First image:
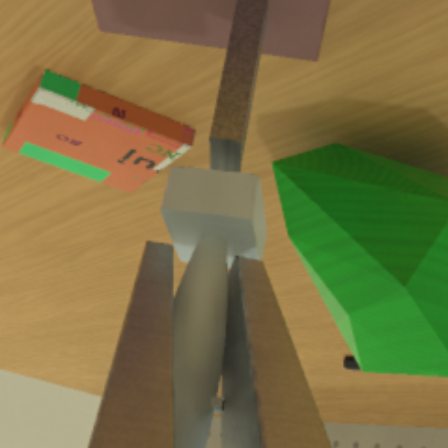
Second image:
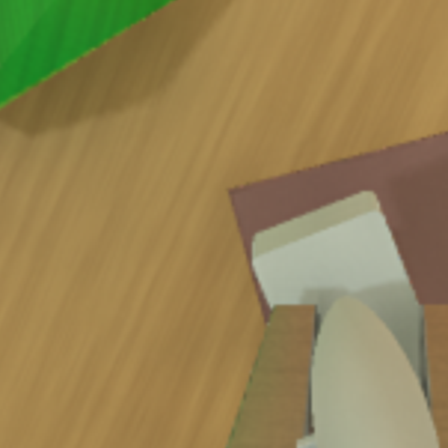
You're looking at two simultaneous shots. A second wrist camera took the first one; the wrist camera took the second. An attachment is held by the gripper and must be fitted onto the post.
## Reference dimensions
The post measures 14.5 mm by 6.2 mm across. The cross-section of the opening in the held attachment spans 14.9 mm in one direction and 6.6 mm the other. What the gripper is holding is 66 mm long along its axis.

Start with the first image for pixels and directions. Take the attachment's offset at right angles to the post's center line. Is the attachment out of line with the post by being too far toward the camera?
No
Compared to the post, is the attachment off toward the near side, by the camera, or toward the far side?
Toward the far side, 9.1 mm.
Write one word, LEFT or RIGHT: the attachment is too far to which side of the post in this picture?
RIGHT
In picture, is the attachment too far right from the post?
Yes
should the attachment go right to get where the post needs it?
no
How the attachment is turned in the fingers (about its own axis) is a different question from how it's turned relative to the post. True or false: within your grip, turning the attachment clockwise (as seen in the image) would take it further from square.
False
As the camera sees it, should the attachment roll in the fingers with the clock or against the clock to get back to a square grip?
with the clock
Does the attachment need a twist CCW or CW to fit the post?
It needs a 7° twist CW.
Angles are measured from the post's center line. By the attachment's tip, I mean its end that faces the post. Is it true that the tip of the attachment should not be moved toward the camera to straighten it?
No
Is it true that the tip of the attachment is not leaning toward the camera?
Yes
